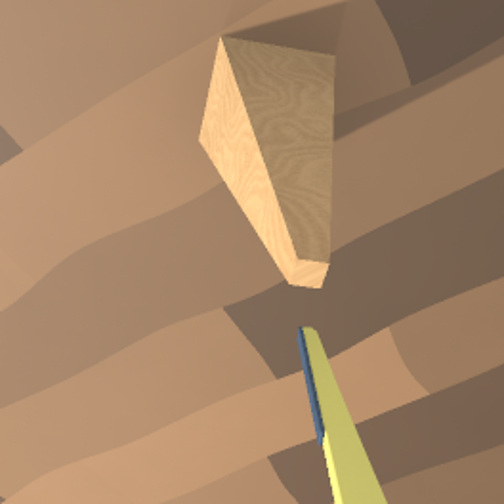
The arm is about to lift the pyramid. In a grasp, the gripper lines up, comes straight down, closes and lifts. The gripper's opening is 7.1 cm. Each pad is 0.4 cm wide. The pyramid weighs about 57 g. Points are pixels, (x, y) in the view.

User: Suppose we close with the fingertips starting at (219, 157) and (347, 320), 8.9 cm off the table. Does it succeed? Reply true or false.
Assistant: false
